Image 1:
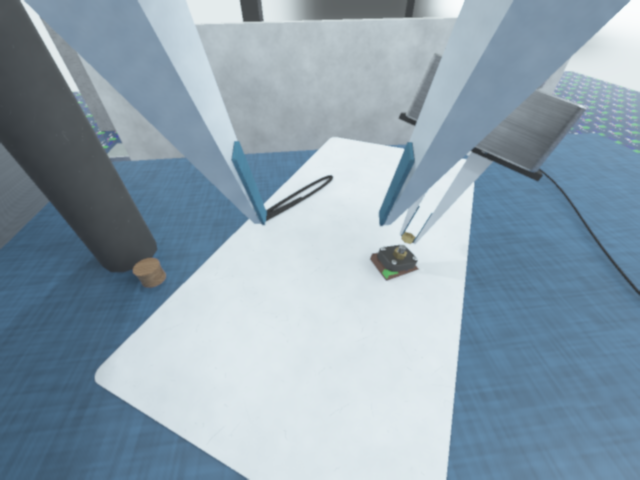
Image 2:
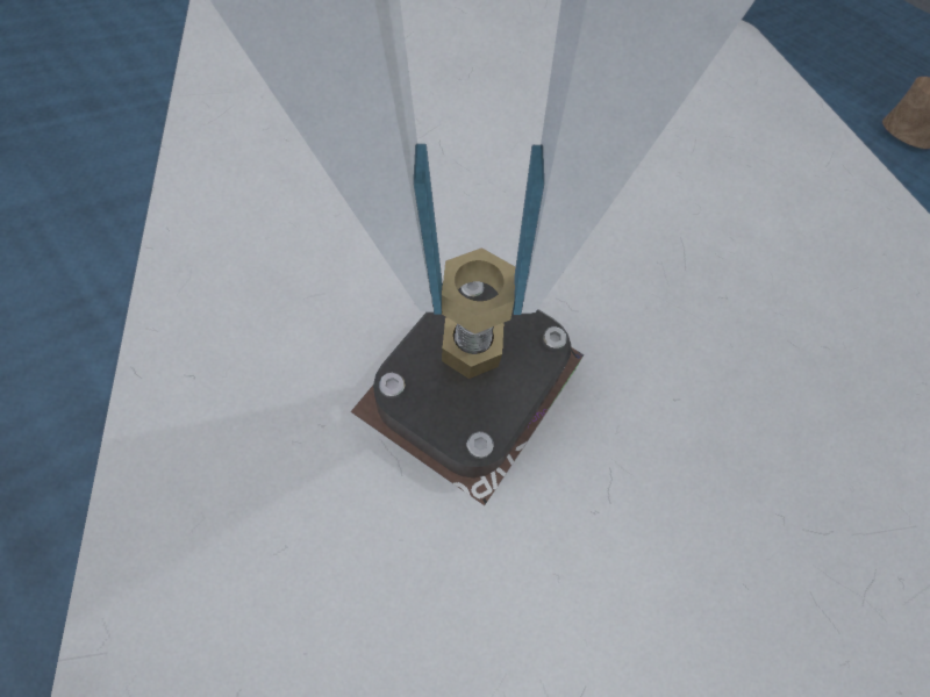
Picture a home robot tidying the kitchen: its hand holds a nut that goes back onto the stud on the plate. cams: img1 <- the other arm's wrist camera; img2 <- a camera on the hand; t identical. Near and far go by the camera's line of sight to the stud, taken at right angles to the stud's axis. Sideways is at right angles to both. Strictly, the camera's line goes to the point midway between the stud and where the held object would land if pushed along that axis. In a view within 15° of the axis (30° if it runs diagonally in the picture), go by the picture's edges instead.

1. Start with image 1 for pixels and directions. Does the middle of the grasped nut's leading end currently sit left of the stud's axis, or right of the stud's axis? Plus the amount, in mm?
0.7 mm right
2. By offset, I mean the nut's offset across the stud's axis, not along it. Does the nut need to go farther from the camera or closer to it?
Closer to the camera, by 1.1 mm.
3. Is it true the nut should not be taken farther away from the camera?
Yes
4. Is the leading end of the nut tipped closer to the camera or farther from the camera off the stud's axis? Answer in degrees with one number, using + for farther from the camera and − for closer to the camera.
2
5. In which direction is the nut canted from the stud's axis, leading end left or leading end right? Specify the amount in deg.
2 degrees left
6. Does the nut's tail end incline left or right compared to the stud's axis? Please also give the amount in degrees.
2 degrees right
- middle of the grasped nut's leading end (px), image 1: [406, 240]
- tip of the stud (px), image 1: [403, 246]
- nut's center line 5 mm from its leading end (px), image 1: [408, 236]
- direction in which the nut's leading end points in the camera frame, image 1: [-0.20, 0.74, 0.64]
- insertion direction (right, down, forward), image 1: [-0.19, 0.77, 0.61]
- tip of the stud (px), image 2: [476, 317]
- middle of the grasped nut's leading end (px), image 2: [477, 301]
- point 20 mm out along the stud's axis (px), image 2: [485, 261]
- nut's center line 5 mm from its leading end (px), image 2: [478, 286]
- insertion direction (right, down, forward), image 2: [-0.08, 0.44, 0.89]
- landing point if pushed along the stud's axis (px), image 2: [473, 322]
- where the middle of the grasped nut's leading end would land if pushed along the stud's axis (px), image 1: [404, 246]
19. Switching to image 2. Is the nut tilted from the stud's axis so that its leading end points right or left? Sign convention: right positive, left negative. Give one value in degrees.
2
